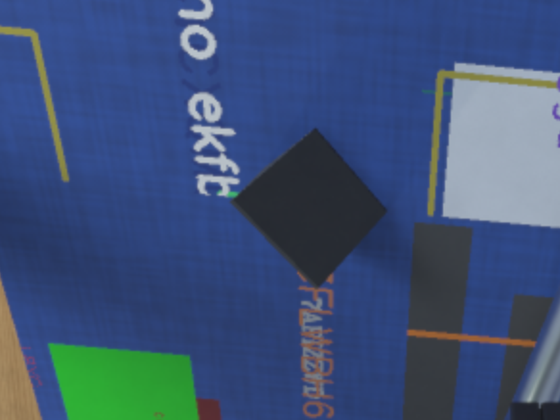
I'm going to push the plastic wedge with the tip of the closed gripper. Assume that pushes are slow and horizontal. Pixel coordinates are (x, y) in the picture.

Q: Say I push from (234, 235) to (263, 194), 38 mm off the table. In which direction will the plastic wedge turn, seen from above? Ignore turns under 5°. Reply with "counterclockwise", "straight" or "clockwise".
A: clockwise
